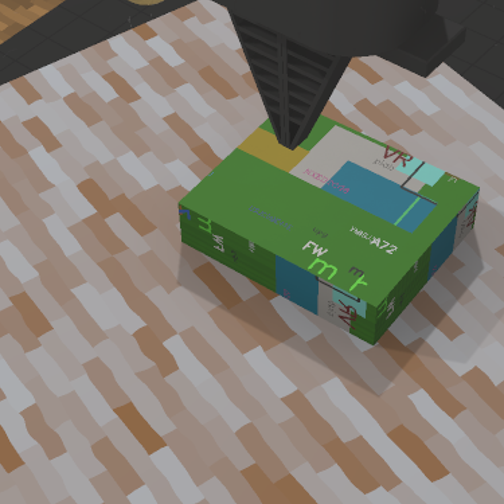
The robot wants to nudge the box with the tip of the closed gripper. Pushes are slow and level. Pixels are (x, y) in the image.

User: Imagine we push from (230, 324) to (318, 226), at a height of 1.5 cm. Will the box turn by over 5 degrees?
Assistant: No.
